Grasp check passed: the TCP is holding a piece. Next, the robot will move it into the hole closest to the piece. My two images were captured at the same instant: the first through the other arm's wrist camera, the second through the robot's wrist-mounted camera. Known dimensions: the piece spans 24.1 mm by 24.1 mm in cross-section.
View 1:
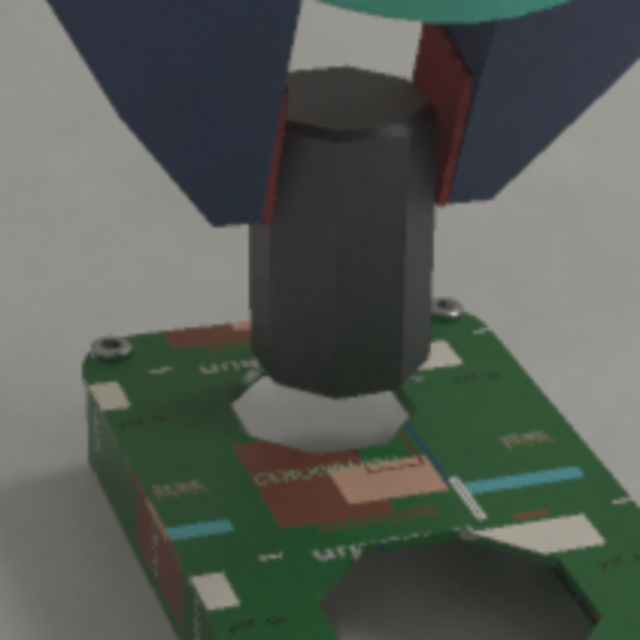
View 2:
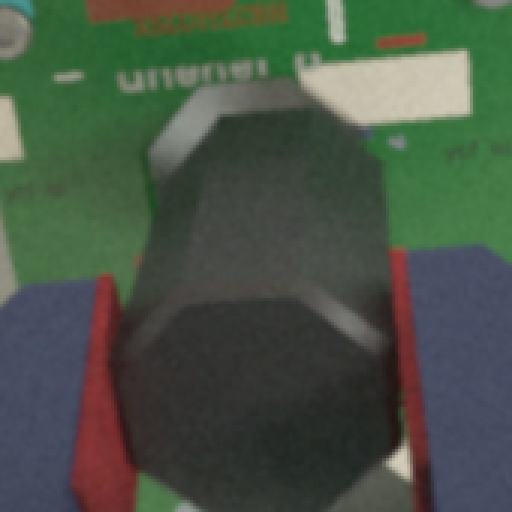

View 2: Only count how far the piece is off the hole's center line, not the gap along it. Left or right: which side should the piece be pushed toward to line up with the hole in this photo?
left
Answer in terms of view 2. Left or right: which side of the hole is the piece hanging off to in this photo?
right
